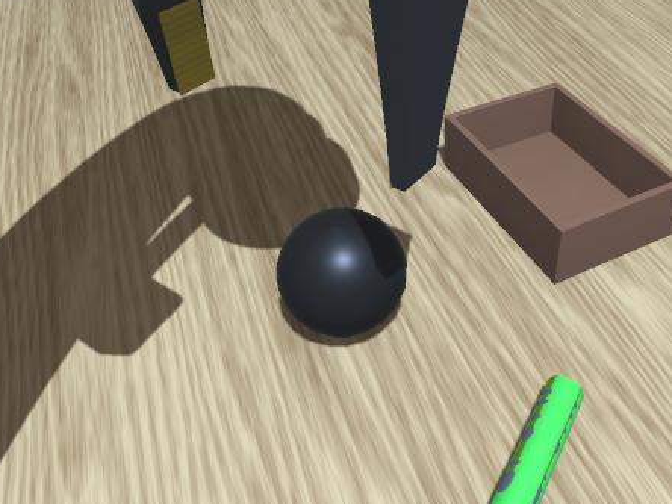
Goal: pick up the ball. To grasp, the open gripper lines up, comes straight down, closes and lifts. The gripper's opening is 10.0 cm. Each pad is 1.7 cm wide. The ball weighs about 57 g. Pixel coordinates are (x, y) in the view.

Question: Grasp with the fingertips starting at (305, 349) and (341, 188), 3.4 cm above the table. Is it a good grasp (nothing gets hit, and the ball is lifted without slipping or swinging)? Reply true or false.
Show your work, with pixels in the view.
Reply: Way in: clear.
The fingers overlap it by 2.2 cm from their tips.
Width at the pads: 5.4 cm
Once gripped, the pads press on it about 10° from head-on.
Weight: about 57 g
Center of mass: (342, 271), 0.7 cm horizontally from the middle of where it's gripped
The pads can hold that.
Answer: true
